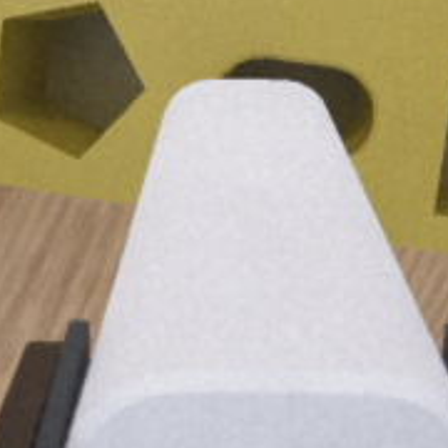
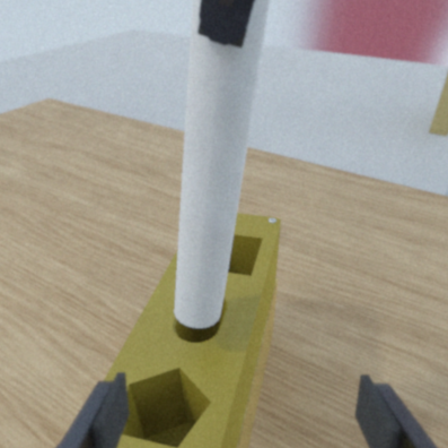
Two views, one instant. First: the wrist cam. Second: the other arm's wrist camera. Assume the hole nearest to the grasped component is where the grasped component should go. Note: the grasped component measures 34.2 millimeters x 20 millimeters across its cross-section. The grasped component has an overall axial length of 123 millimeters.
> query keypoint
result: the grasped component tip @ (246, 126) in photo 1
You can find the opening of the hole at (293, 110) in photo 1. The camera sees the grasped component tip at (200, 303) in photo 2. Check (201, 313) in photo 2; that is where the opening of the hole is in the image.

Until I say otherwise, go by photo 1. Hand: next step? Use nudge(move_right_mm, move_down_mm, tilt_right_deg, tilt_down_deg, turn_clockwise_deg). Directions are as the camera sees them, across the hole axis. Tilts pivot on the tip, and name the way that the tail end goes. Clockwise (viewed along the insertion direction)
nudge(9.6, -1.8, -4, -8, 7)

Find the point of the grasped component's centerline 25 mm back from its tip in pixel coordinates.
(248, 159)

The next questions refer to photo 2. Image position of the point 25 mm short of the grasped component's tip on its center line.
(205, 257)

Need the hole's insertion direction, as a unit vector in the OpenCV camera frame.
[0.02, 0.75, 0.66]

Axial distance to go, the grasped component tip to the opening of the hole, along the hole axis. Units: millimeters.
17 mm

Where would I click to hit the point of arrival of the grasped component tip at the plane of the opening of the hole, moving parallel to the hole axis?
(202, 328)

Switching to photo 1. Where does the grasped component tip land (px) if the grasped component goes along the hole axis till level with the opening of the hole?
(250, 118)
